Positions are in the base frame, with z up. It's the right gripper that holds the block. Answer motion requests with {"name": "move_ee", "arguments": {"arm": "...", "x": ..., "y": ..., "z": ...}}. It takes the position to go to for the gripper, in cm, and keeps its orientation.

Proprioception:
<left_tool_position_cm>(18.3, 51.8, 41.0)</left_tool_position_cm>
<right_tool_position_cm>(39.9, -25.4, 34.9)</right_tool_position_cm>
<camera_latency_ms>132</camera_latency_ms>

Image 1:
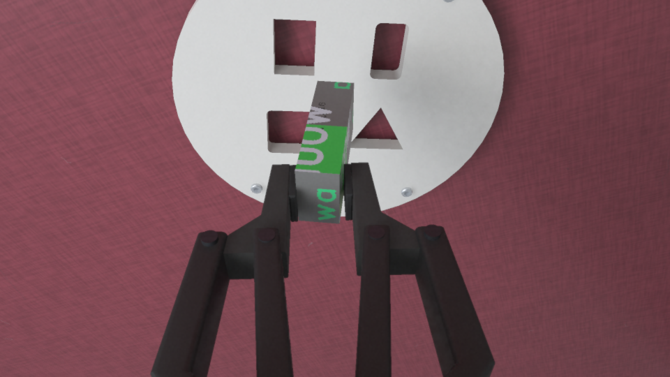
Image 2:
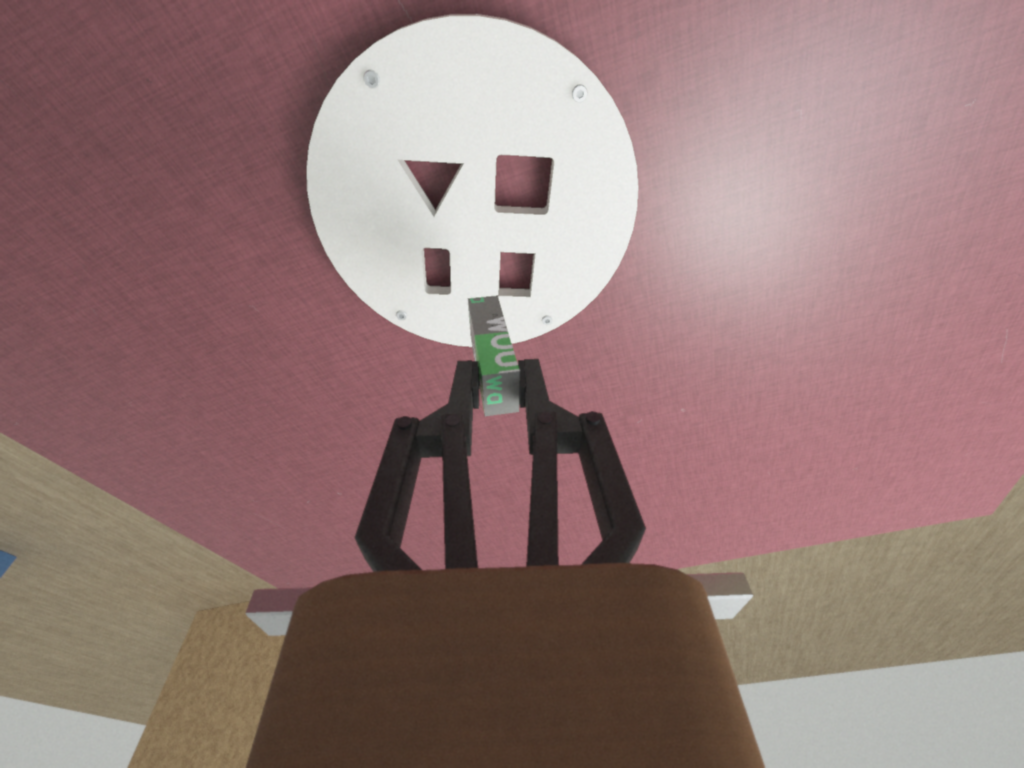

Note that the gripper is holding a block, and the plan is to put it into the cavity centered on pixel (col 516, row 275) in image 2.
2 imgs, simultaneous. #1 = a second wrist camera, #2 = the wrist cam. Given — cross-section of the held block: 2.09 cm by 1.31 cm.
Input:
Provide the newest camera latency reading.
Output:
132 ms
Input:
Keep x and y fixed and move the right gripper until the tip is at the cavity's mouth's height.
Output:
{"name": "move_ee", "arguments": {"arm": "right", "x": 39.9, "y": -25.4, "z": 31.0}}
